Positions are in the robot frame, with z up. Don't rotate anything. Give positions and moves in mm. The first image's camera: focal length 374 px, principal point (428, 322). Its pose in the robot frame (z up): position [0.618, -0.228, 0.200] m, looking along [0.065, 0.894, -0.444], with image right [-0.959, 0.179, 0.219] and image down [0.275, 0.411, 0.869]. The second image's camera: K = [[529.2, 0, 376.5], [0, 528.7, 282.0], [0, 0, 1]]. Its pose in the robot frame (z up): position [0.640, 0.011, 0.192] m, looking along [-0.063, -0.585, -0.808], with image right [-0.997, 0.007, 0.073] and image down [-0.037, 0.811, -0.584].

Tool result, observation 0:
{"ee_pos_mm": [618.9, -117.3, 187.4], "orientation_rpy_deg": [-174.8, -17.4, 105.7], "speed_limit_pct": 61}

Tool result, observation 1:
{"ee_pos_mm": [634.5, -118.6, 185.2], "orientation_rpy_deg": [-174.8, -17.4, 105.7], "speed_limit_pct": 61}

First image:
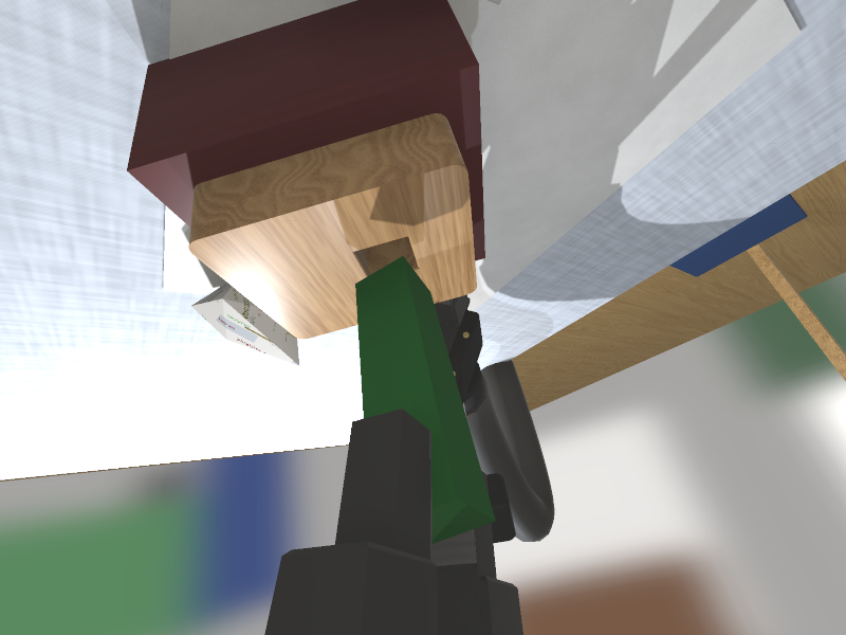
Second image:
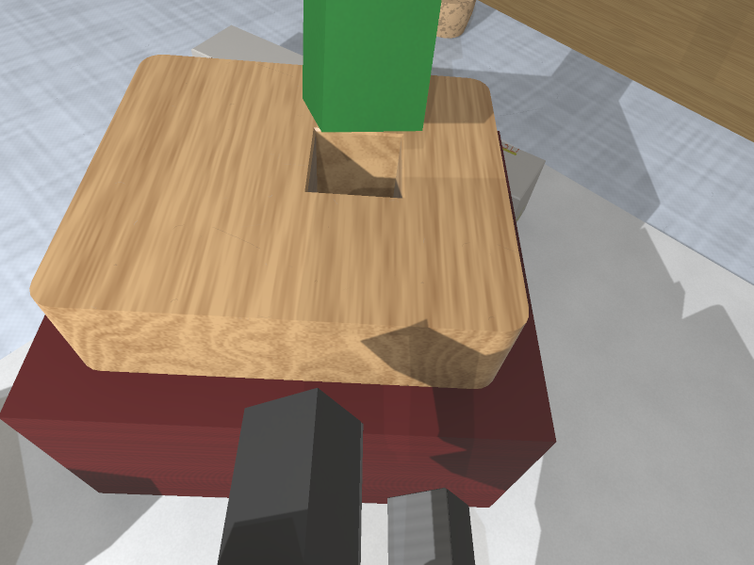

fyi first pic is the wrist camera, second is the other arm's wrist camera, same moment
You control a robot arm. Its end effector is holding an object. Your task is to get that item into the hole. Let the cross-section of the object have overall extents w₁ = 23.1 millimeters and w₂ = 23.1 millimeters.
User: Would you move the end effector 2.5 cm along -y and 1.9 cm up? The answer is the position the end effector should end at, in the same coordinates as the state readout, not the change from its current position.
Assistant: [634.5, -143.6, 204.2]

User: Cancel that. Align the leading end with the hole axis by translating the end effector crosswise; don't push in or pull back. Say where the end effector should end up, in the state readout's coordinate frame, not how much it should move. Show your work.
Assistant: Now at [634.5, -118.6, 185.2]
Move by [0.0, 0.1, 0.0]
x: 634.5 + 0.0 = 634.5
y: -118.6 + 0.1 = -118.5
z: 185.2 + 0.0 = 185.2
Answer: [634.5, -118.5, 185.2]

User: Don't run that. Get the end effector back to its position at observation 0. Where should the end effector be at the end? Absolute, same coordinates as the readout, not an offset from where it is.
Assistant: [618.9, -117.3, 187.4]
